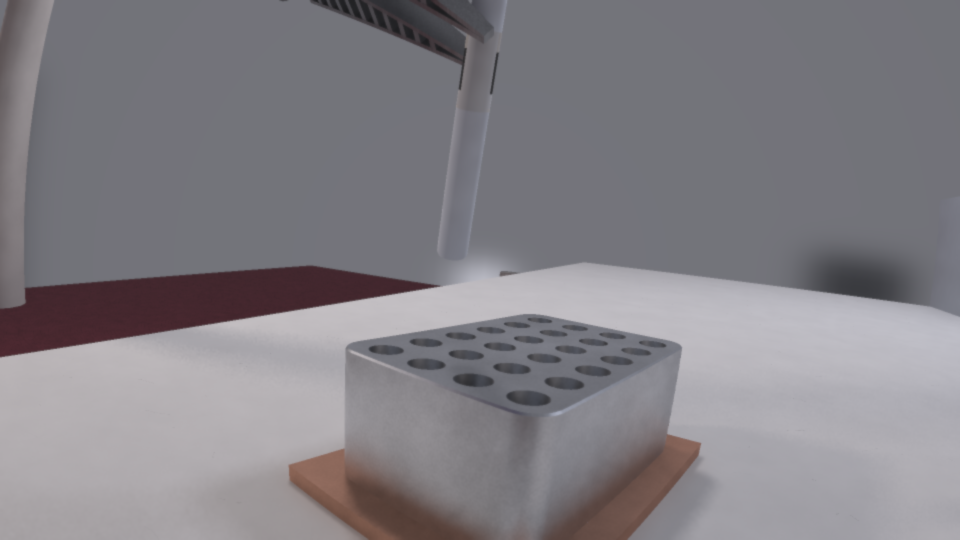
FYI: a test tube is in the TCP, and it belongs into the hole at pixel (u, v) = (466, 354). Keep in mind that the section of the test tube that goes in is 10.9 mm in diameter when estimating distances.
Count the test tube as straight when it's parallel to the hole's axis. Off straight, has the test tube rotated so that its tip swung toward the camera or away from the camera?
Away from the camera

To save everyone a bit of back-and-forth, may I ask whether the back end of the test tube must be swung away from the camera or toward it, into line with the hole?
Away

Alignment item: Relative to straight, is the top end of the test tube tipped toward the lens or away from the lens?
The top end is tipped 19.9° toward the lens.

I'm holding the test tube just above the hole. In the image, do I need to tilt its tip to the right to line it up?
Yes

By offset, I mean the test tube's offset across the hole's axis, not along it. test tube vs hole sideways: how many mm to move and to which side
8 mm, right
